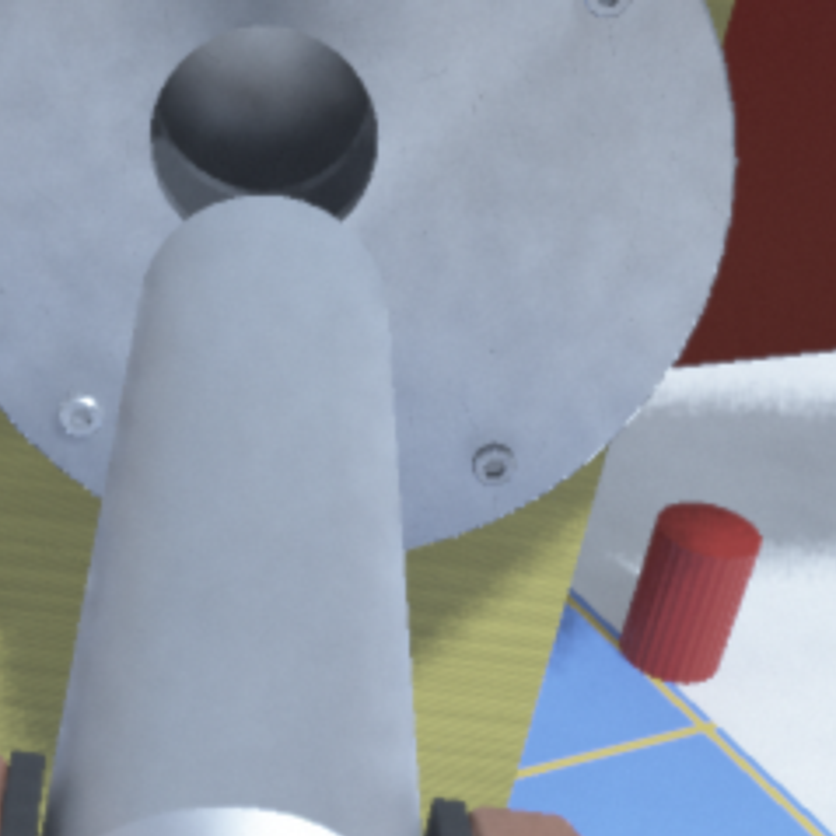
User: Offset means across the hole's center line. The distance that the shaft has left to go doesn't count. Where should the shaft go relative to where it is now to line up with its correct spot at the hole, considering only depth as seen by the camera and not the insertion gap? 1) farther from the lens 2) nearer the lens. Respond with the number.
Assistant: 2
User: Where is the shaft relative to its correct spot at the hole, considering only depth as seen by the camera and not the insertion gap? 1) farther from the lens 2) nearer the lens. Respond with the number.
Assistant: 1
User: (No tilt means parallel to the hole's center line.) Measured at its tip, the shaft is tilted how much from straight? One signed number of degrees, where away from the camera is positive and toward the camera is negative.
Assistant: +3°
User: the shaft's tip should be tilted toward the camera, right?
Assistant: yes
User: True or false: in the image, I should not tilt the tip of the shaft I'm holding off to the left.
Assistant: False
